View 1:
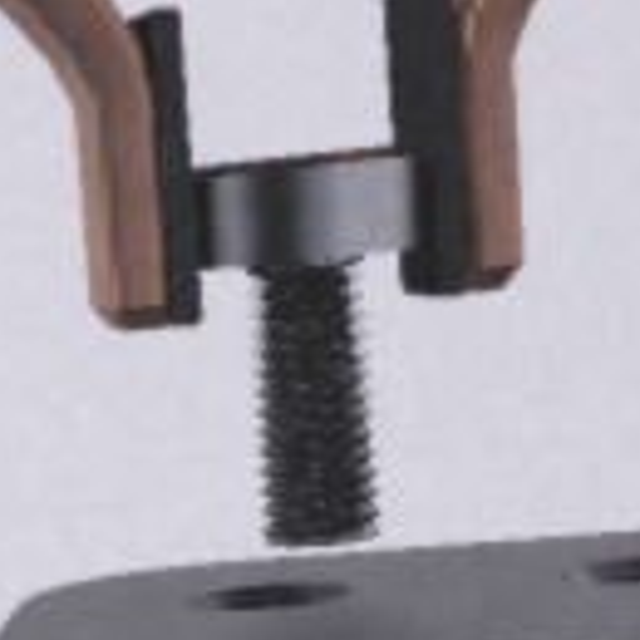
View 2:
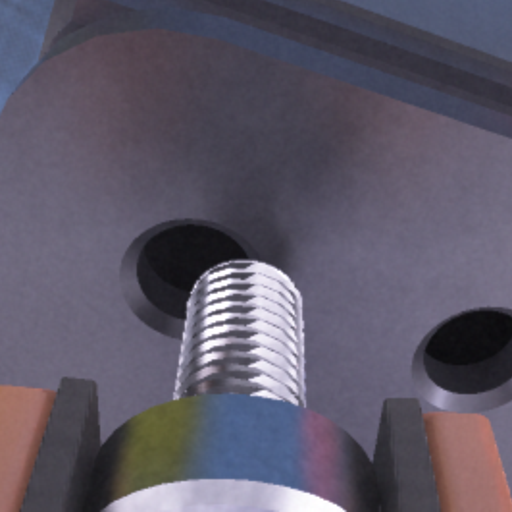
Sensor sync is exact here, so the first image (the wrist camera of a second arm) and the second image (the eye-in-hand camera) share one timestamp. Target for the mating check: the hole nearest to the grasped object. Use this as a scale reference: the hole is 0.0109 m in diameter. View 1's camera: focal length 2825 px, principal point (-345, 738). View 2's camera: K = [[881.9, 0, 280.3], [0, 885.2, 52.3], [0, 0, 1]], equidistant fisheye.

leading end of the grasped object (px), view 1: (322, 539)
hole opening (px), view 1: (269, 596)
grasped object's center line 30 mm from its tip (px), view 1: (297, 169)
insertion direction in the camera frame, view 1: [0.11, 0.98, 0.18]
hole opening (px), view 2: (192, 283)
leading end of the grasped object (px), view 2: (245, 303)
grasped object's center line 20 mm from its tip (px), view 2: (235, 467)
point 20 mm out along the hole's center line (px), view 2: (170, 432)
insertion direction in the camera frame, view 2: [0.00, -0.32, 0.95]
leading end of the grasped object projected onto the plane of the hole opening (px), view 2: (246, 277)
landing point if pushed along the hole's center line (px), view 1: (326, 587)
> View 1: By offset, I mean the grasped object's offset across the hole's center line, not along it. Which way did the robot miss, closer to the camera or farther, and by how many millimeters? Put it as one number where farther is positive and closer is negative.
+2 mm
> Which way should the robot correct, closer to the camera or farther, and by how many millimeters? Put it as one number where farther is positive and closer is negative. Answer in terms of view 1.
-2 mm
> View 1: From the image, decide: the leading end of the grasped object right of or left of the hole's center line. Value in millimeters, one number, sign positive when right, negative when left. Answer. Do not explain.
5
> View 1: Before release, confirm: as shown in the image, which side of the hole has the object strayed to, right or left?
Right
